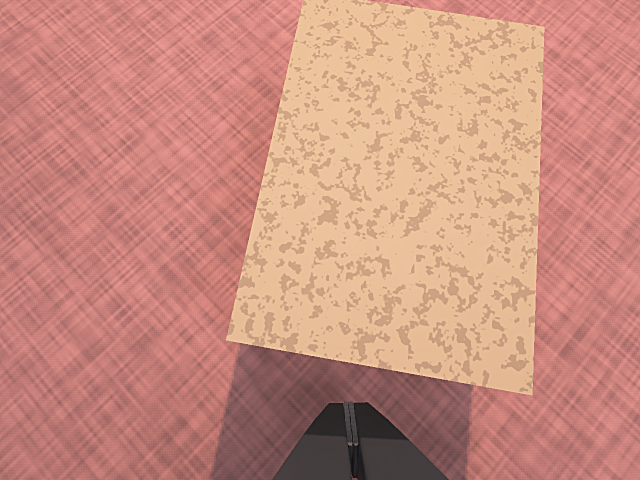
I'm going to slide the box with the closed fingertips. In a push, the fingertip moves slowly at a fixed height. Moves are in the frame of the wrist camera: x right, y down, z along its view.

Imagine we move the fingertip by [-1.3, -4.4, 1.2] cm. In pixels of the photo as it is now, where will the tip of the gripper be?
[306, 274]

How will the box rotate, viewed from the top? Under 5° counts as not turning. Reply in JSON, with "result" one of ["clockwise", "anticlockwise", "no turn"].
{"result": "clockwise"}
